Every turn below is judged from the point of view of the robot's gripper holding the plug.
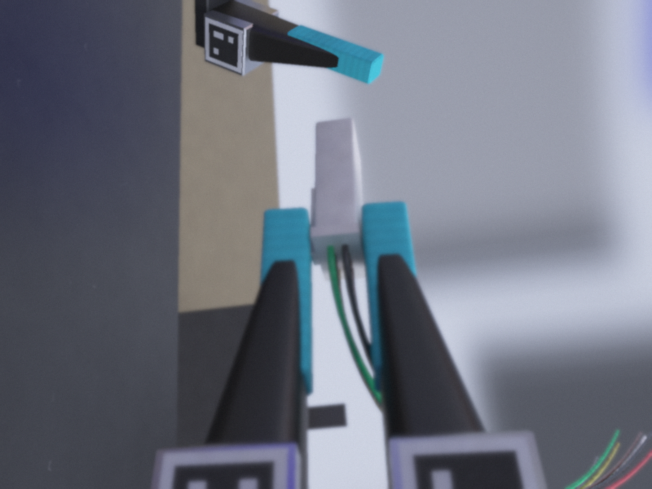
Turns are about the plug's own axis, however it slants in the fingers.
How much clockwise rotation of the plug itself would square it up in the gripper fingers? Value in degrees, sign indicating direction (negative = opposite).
6
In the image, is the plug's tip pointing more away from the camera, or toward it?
away
